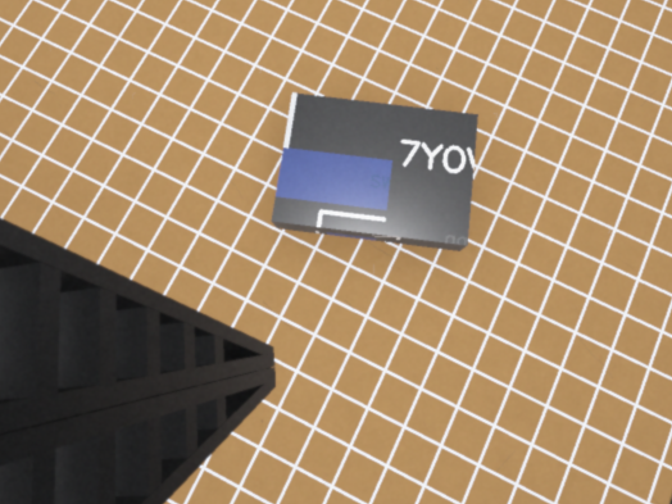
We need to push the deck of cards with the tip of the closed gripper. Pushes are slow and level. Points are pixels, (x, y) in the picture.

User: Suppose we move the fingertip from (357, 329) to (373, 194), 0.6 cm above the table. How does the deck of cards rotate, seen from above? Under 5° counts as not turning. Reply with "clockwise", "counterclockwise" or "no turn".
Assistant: no turn
